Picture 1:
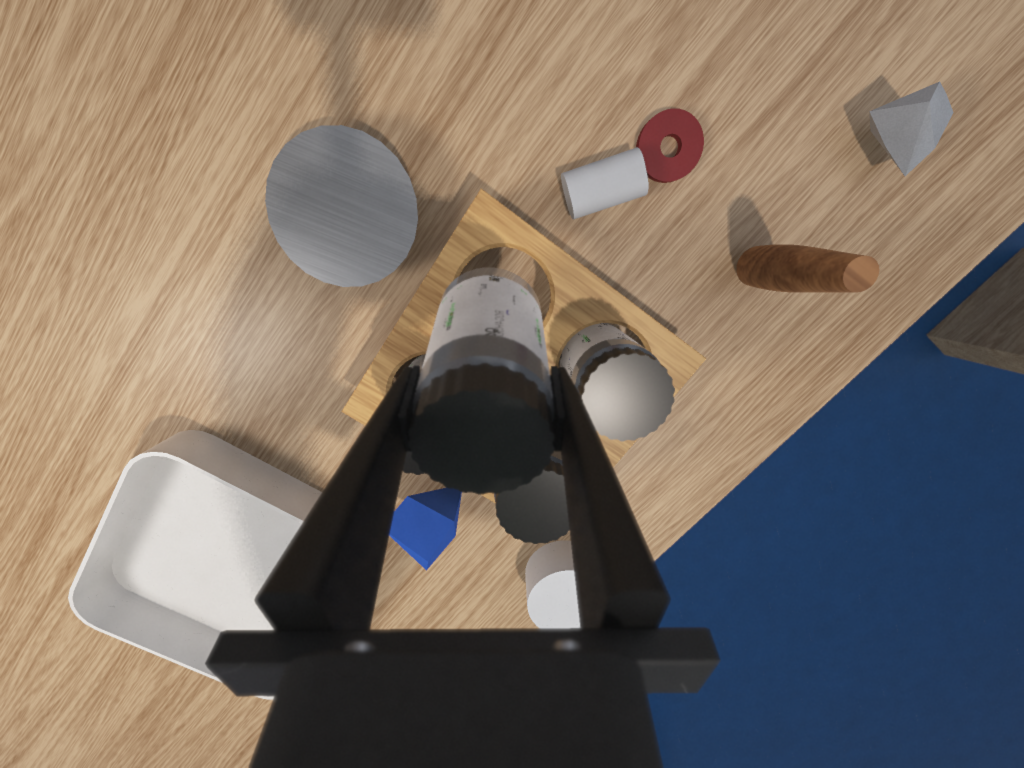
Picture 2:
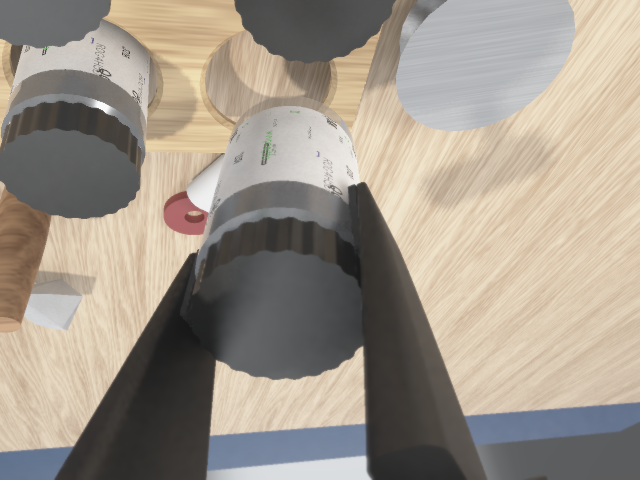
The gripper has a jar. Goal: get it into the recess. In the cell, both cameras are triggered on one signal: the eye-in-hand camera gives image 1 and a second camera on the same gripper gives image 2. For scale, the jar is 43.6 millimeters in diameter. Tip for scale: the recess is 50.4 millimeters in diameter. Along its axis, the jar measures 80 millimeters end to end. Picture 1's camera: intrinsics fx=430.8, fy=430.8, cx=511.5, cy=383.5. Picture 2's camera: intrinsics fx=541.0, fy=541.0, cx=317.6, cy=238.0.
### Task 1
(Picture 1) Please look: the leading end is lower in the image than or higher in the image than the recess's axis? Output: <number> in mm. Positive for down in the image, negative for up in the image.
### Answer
2.4

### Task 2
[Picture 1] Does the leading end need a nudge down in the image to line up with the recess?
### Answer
no

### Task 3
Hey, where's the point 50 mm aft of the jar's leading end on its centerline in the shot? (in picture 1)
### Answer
x=485, y=383

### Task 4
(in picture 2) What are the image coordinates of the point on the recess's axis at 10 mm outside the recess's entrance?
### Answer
x=272, y=104

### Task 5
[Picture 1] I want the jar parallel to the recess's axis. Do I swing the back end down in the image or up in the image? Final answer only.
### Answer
up

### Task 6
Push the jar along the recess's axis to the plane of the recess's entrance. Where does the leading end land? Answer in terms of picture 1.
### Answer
x=493, y=302

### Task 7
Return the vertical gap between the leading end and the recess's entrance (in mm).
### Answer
41.6 mm

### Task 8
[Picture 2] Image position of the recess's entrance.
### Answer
x=269, y=87

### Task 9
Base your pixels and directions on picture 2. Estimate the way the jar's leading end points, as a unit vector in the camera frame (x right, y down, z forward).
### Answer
[-0.01, -0.60, 0.80]

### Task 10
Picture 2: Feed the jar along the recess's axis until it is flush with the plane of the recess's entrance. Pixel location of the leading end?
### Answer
x=278, y=77

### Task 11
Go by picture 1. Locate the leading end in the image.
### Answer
x=490, y=314

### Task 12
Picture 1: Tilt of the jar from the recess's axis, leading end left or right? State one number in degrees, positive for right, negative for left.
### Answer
0

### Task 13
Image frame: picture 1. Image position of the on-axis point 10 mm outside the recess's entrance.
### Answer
x=503, y=299

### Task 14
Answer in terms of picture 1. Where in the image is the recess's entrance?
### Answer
x=503, y=297

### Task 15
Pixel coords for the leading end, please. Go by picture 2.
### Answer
x=291, y=153

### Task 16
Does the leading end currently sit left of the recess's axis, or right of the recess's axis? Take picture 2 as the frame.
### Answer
right
